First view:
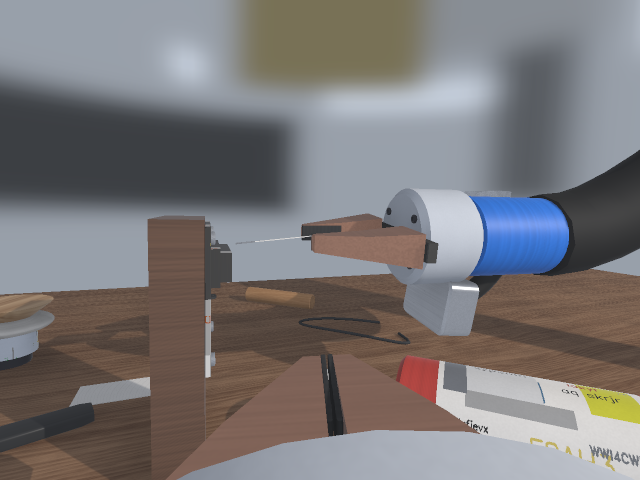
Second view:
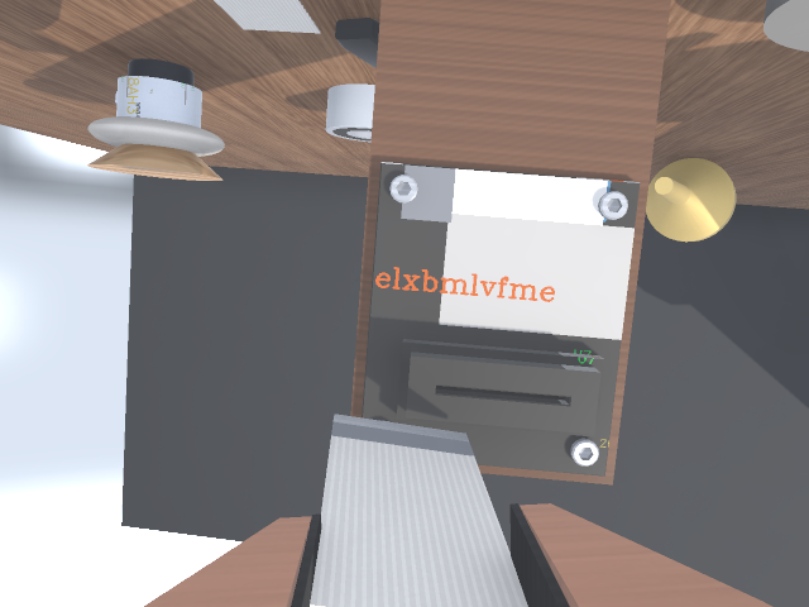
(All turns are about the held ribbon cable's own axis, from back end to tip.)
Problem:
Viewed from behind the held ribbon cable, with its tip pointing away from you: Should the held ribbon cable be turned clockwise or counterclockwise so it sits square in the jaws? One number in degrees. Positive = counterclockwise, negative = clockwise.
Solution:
12
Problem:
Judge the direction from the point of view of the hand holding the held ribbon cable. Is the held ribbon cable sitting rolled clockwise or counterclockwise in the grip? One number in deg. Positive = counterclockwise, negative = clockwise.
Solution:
-12
